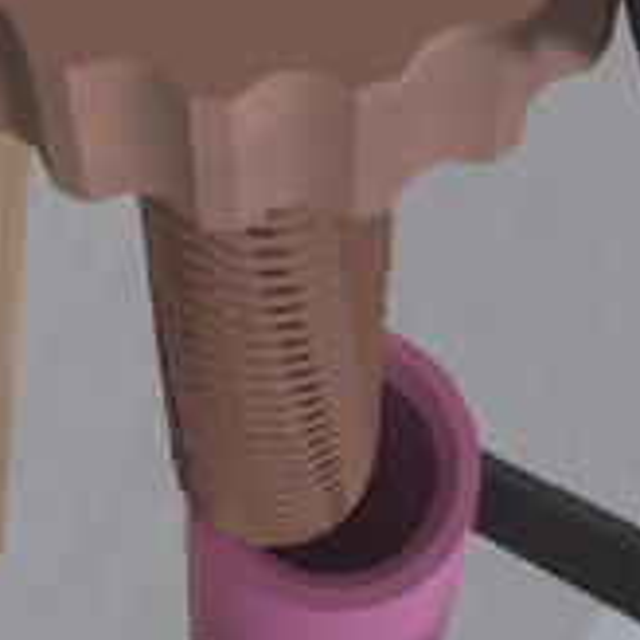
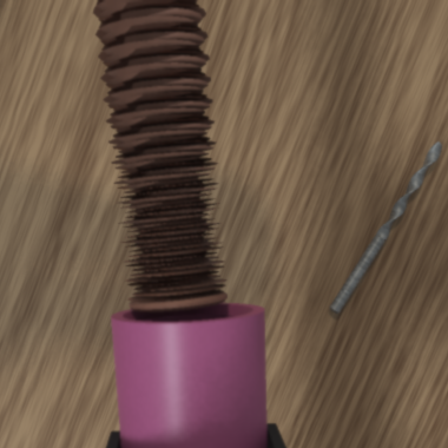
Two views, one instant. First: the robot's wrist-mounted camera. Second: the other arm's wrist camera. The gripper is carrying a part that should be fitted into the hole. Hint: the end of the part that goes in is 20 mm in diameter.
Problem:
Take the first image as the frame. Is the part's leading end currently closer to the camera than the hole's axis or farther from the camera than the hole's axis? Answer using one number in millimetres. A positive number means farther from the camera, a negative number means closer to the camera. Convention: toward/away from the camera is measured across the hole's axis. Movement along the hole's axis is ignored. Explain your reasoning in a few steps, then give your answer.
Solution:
The first image: tip at (274,447), hole at (332,459)
The second image: tip at (178,305), hole at (187,312)
Let g be the gap along the axis, d the offset away from the first image's camera, and s the offset to the right in the first image
s ≈ -5.7 mm
In the first image it looks 0.5 mm out along the axis: 0.35 g + 0.94 d + 0.03 s = 0.5
In the second image it looks 1.4 mm out along the axis: 0.99 g + 0.05 d - 0.12 s = 1.4
Solving: g = 0.7 mm, d = 0.5 mm
=> +0.5

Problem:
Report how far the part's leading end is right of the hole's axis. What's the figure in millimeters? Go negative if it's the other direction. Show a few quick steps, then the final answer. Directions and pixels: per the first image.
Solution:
Tip at (274,447), hole at (332,459)
Gap along the axis ≈ 0.8 mm
Pushed straight in, it lands at (273,449)
Its miss has a component of 59.3 px left
Scale that way ≈ 10.31 px/mm
Offset = 59.3 / 10.31 = 5.8 mm
=> -5.8

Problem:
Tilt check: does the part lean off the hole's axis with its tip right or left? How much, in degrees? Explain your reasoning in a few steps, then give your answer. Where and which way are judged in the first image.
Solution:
Tip at (274,447)
50 mm back along its center line: (267,240)
If it were straight, that would be at (285,218)
The difference has a component of 16.0 px left
At about 12.5 px/mm, that's 16.0 / 12.5 = 1.3 mm
Its rear end leans asin(1.3 / 50) = 1° that way, so its tip points right
=> 1° right

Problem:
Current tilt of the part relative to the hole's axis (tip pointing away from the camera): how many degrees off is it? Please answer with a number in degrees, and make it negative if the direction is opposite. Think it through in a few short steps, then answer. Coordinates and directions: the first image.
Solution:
If it were straight, the part would be seen about 21° from end-on
It's seen about 18° from end-on
Its rear end leans 21 - 18 = 3° closer to the camera, so its tip points farther from the camera
=> +3

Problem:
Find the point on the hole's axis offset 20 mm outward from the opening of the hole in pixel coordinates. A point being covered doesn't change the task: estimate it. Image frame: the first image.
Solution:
(340,379)

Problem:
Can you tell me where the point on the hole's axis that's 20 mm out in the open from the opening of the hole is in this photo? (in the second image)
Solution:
(182,200)

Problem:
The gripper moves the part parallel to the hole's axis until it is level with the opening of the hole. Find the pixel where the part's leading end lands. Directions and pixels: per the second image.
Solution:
(178,308)
